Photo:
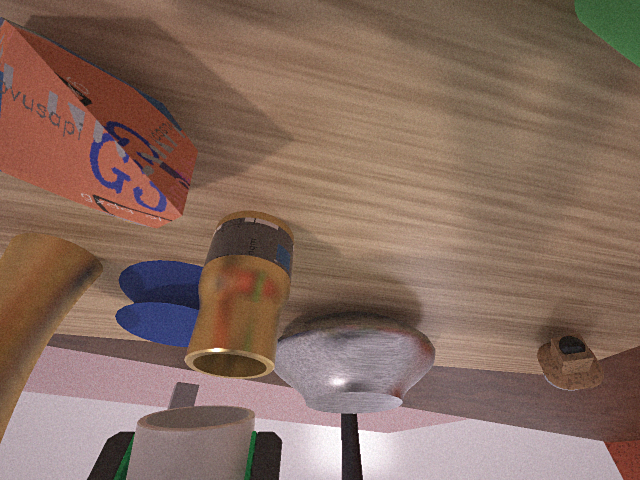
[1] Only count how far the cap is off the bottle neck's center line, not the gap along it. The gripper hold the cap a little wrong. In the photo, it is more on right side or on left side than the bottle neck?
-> Left side
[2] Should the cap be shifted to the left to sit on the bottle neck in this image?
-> No
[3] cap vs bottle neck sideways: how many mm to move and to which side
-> 5.9 mm, right
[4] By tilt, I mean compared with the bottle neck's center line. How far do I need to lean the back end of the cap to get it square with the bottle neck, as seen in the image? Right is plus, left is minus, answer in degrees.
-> -6°
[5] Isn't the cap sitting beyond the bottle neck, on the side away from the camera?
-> Yes
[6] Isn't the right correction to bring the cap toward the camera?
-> Yes
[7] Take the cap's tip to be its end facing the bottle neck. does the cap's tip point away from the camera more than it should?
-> no
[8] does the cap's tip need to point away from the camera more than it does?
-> yes
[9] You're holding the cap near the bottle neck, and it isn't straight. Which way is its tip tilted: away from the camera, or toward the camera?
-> toward
